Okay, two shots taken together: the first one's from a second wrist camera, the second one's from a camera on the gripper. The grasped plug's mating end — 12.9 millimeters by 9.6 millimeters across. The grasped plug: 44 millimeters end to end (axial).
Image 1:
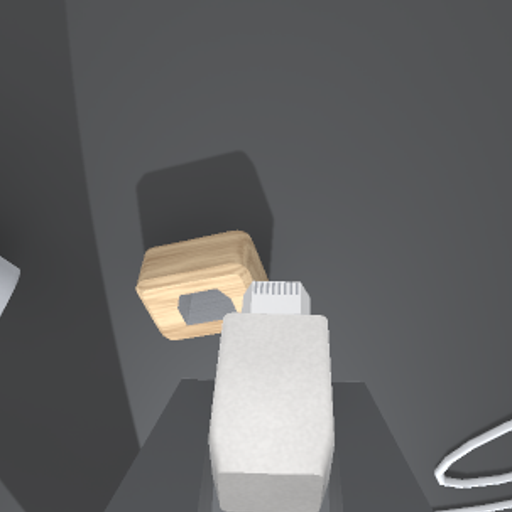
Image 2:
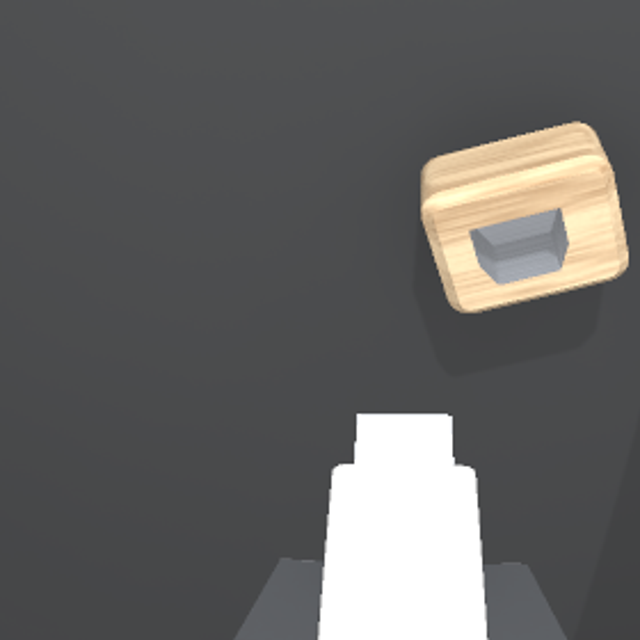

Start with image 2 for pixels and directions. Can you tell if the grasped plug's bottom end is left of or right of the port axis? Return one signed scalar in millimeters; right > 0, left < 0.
-19
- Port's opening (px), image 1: [205, 306]
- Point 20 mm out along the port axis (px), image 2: [538, 329]
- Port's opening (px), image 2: [522, 249]
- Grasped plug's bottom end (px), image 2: [404, 437]
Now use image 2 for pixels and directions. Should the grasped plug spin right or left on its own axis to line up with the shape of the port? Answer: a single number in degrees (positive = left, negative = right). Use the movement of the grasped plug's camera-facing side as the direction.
+17
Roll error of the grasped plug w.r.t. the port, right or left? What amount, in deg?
17° right
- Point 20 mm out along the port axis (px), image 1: [196, 371]
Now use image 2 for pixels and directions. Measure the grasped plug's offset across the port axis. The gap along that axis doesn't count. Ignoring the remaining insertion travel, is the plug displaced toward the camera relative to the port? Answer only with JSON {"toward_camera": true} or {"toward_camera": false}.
{"toward_camera": false}
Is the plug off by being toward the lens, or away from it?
Away from the lens, 19 mm.
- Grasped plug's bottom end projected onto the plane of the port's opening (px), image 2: [405, 360]
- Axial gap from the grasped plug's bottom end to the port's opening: 18 mm
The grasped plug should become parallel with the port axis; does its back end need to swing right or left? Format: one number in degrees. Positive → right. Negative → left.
0
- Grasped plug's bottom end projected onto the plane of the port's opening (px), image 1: [277, 241]
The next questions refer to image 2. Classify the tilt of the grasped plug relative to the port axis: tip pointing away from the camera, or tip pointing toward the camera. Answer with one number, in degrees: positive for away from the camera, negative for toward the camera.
-3
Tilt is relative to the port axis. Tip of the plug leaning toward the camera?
Yes
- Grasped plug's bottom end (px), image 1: [276, 299]
